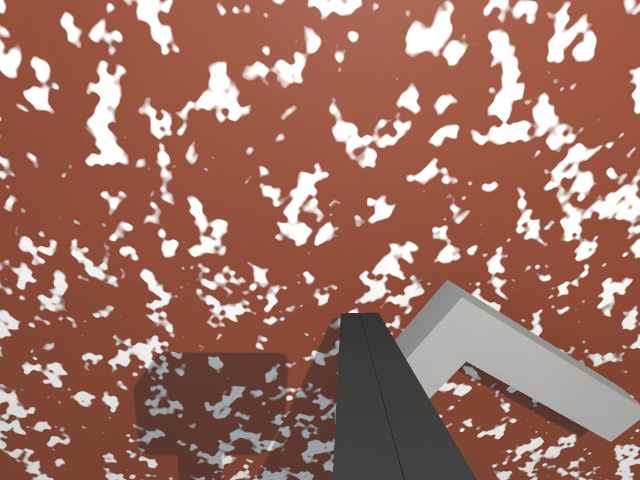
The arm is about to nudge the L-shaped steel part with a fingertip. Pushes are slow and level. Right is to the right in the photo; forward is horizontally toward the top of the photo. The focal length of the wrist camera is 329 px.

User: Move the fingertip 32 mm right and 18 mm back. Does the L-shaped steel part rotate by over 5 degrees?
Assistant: No.
